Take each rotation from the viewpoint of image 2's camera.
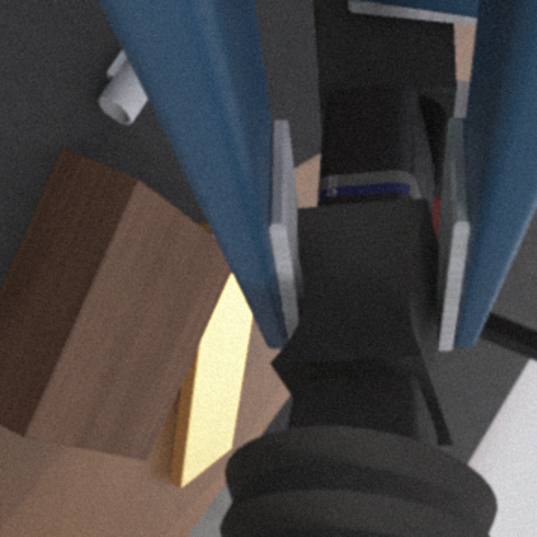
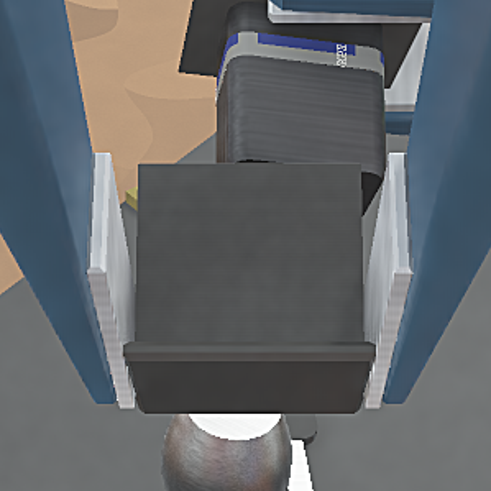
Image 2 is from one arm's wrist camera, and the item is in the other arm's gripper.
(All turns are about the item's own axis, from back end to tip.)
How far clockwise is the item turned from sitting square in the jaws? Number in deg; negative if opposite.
11
